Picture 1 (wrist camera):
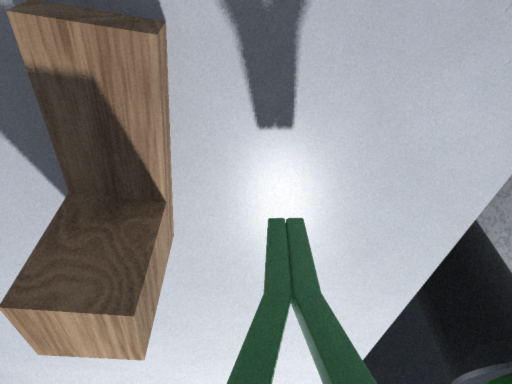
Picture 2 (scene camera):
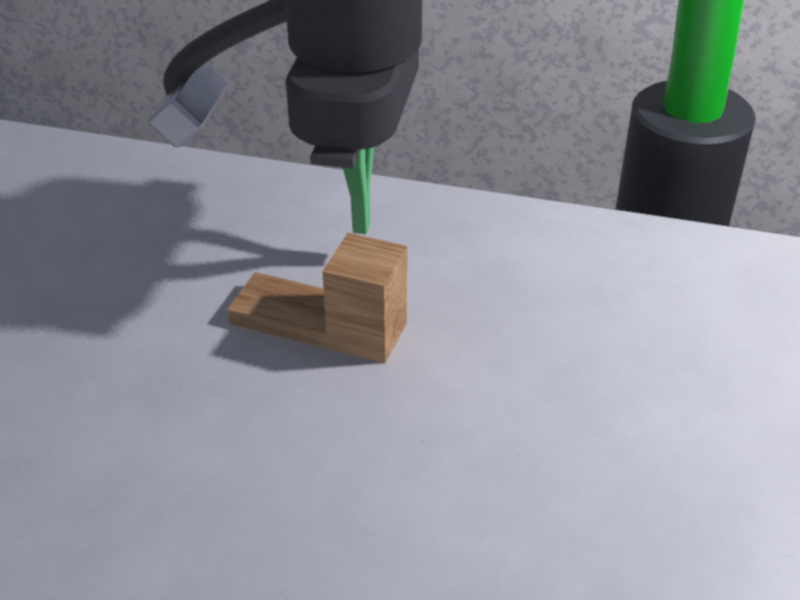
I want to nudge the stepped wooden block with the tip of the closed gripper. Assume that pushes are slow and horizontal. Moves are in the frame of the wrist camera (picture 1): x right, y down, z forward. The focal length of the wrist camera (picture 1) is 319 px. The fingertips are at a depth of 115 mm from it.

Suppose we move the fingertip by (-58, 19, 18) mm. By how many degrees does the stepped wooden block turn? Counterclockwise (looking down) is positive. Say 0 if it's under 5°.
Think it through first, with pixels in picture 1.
The push goes from (285, 226) to (141, 266).
In picture 1, it goes mostly left.
The center of mass is at (110, 228). Projected to the push's height, it's at (107, 236).
The push's line passes below the center of mass.
Pushing left, below the center of mass, turns it clockwise.
Answer: -20

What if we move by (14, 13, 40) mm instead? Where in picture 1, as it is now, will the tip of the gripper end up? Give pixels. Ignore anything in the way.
(306, 244)

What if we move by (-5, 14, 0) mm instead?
(270, 265)

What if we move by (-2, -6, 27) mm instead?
(275, 205)
